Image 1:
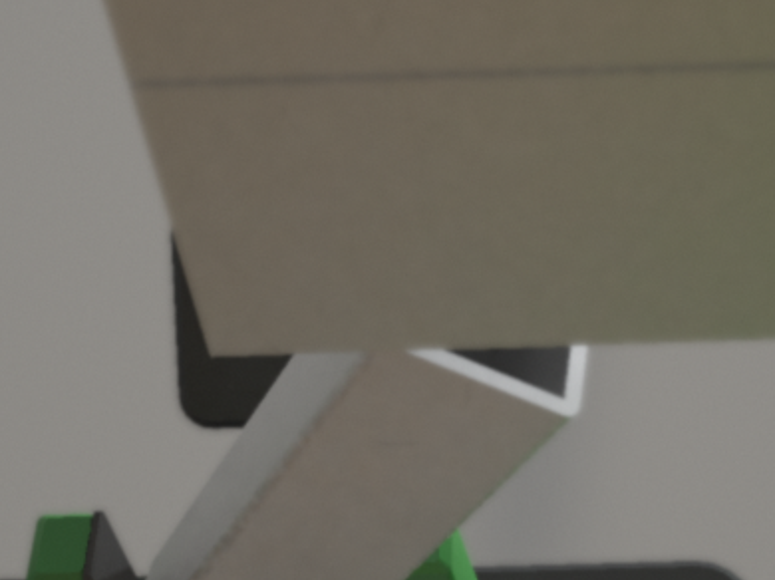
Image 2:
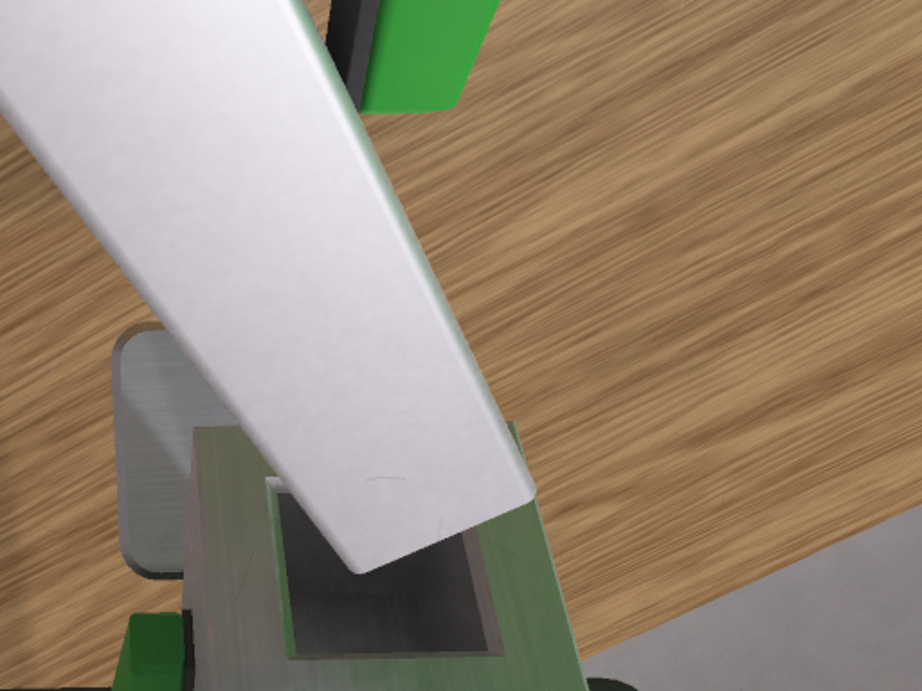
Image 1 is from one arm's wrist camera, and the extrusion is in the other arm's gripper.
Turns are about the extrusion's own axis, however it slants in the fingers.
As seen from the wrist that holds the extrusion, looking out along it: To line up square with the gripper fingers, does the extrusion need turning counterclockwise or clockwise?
clockwise
